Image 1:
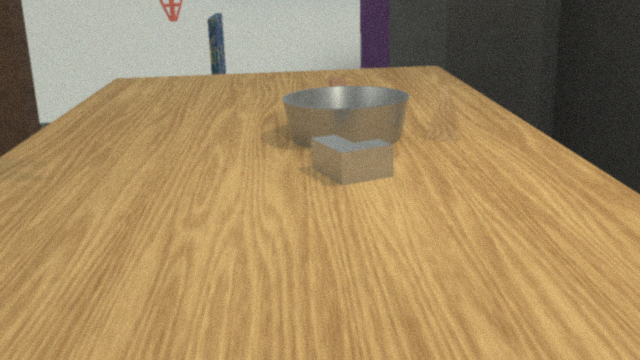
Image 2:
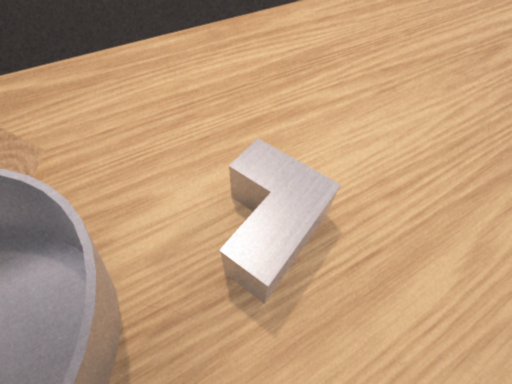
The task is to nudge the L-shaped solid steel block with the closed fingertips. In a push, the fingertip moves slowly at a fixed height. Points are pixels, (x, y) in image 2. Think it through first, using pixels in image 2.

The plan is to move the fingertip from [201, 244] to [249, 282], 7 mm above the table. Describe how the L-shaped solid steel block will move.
Center of mass: [275, 213]
Looking along the push, its line passes 39 mm right of the center of mass.
Pushing on the right turns it counterclockwise.
Answer: It slides, and turns counterclockwise by about 20° (seen from above).
